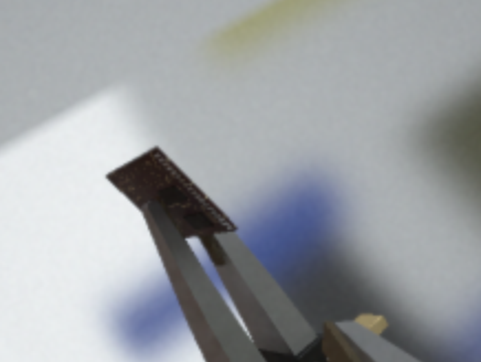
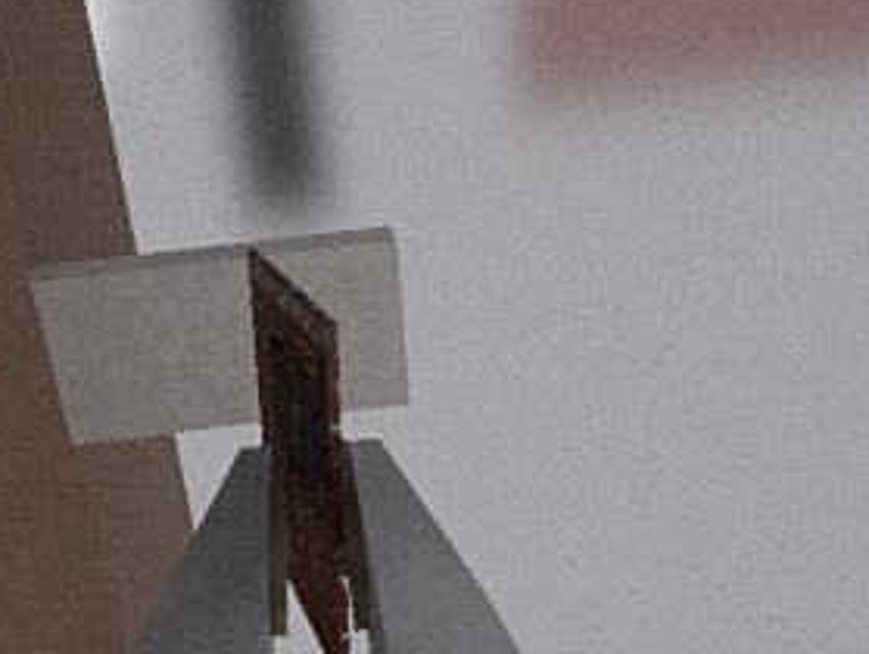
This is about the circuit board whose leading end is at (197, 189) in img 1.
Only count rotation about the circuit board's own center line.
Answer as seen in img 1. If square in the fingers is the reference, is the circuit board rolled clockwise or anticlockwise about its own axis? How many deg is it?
Anticlockwise, 16 deg
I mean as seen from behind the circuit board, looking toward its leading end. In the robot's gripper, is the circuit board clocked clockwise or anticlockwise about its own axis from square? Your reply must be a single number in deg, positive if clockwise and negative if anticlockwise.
+16
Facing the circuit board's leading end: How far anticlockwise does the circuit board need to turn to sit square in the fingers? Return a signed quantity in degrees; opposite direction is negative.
-16
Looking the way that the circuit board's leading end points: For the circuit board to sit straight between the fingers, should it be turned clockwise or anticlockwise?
Anticlockwise
